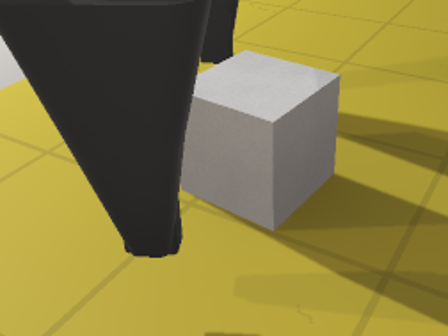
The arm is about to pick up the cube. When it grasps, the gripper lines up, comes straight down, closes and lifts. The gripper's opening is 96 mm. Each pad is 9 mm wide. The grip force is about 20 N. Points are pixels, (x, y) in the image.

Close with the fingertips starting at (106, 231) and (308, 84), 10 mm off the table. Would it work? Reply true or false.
true
